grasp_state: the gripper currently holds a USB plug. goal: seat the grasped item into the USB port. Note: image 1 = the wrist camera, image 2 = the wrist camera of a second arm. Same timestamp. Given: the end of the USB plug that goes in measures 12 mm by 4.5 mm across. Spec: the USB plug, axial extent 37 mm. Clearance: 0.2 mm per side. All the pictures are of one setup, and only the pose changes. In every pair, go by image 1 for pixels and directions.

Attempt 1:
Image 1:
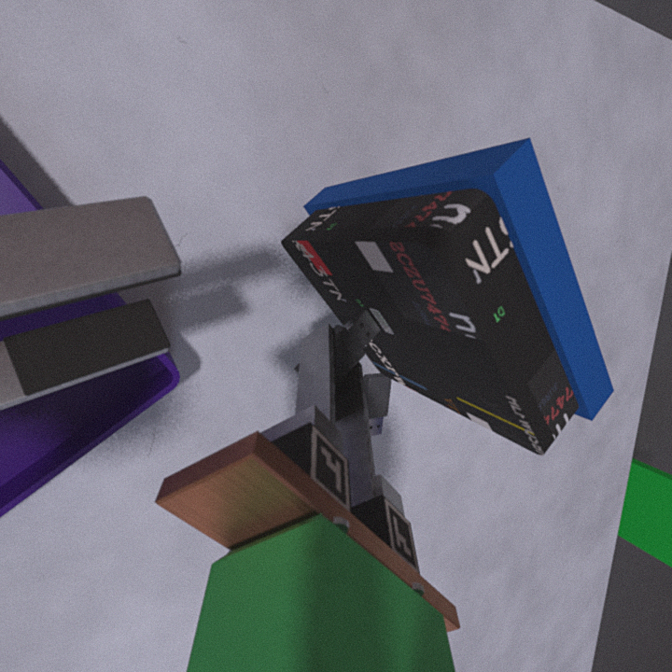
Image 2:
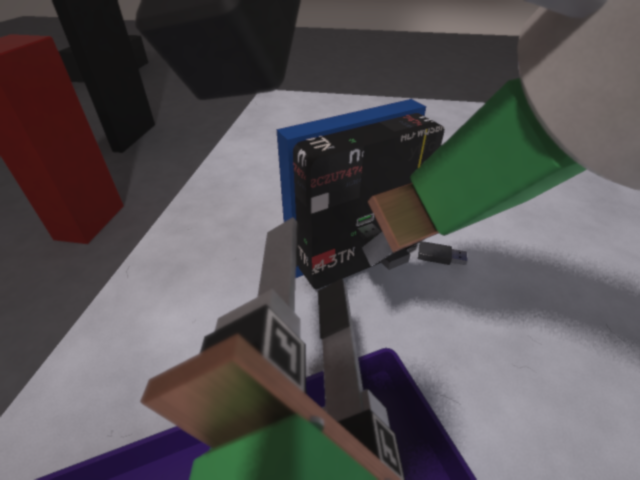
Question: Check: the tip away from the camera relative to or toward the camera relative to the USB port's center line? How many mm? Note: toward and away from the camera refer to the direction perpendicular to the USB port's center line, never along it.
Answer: away, 5.2 mm

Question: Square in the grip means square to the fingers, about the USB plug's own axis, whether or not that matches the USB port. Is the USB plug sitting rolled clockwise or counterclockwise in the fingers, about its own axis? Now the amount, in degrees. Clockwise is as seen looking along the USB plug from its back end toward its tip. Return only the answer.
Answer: clockwise, 1°

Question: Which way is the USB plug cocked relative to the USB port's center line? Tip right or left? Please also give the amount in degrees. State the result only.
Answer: 0°

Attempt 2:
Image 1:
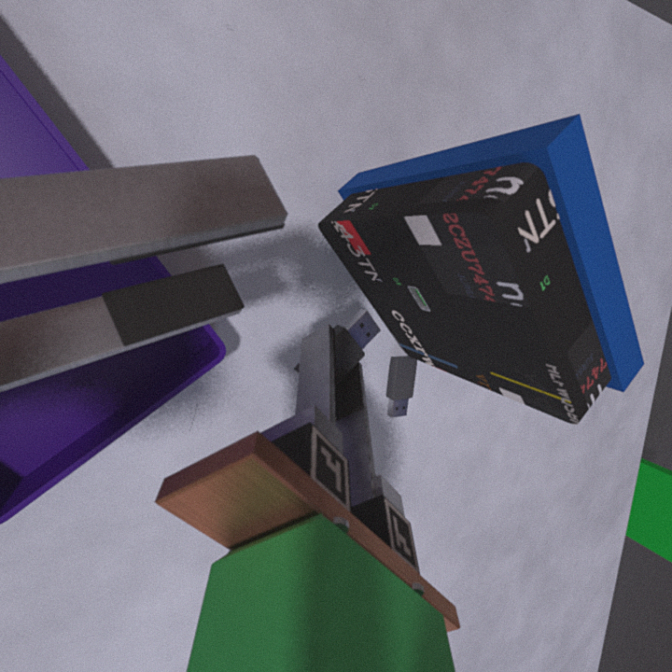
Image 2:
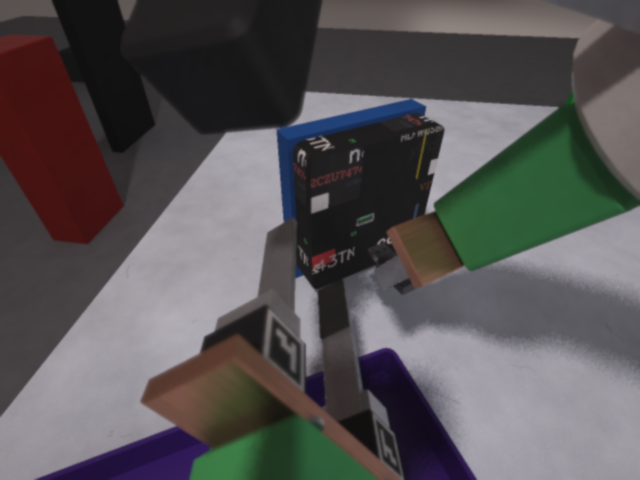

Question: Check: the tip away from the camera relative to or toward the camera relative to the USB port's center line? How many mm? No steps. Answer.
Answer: away, 2.5 mm

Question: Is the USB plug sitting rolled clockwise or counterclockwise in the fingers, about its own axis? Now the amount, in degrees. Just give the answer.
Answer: clockwise, 1°

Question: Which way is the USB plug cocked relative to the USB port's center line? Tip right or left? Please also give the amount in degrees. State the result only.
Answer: 0°
